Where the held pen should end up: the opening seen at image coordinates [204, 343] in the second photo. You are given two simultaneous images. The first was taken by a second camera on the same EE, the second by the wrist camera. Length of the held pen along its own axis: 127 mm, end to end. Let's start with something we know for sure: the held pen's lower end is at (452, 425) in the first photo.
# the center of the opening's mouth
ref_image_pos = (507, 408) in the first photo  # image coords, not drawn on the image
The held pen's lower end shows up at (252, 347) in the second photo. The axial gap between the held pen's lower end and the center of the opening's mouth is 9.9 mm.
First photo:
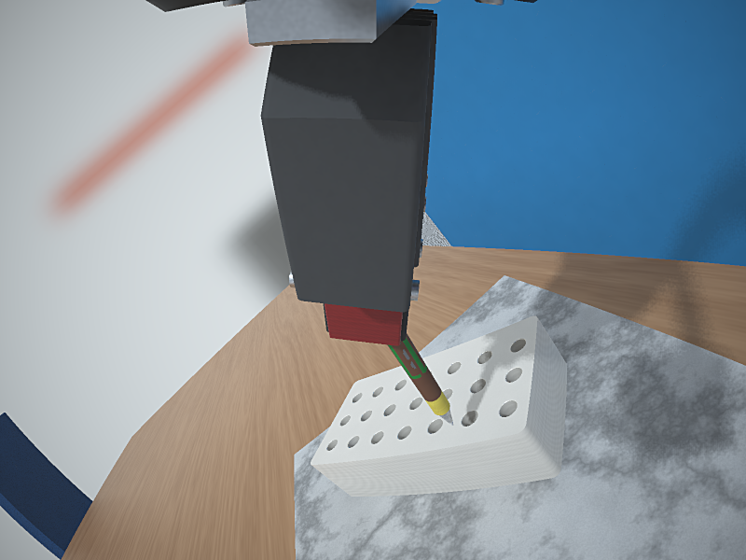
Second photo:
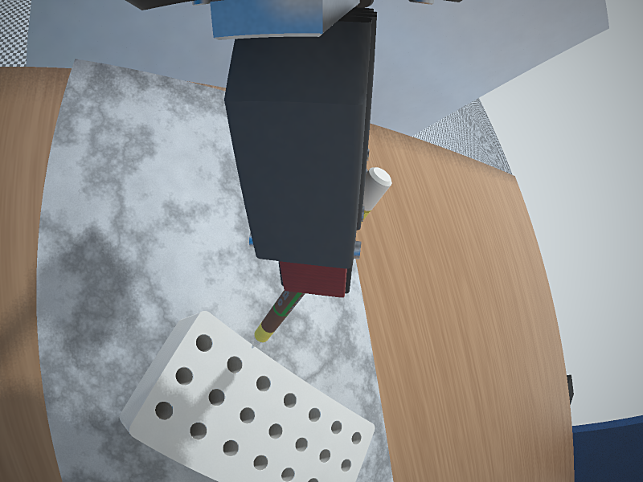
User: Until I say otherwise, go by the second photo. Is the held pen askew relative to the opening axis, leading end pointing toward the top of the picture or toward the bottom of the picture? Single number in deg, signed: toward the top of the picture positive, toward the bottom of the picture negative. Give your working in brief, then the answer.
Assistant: Leading end at (252, 347)
50 mm back along its center line: (284, 304)
If it were straight, that would be at (306, 341)
The difference has a component of 39.2 px toward the top of the picture
At about 2.26 px/mm, that's 39.2 / 2.26 = 17.3 mm
Its rear end leans asin(17.3 / 50) = 20° that way, so its leading end points toward the bottom of the picture
So: -20
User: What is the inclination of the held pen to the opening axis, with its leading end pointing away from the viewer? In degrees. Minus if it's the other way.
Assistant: 8
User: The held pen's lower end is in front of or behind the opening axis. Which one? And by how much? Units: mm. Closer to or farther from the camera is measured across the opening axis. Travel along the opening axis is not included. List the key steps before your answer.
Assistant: The second photo: leading end at (252, 347), opening at (204, 343)
The first photo: leading end at (452, 425), opening at (507, 408)
Let g be the gap along the axis, d the offset away from the second photo's camera, and s the offset downward in the second photo
s ≈ 5.6 mm
In the second photo it looks 25.9 mm out along the axis: 0.36 g + 0.93 d - 0.04 s = 25.9
In the first photo it looks 9.9 mm out along the axis: 0.76 g - 0.05 d + 0.64 s = 9.9
Solving: g = 9.9 mm, d = 24.3 mm
So: 24.3 mm behind
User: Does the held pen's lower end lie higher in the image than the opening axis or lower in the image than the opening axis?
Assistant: Lower
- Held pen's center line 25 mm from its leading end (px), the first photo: (435, 398)
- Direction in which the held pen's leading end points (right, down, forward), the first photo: [0.44, 0.70, 0.56]
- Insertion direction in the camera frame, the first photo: [0.63, 0.73, 0.24]
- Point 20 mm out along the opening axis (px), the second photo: (218, 341)
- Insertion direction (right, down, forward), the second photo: [-0.63, 0.29, 0.72]
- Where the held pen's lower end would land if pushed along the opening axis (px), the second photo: (244, 348)
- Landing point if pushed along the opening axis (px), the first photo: (464, 436)
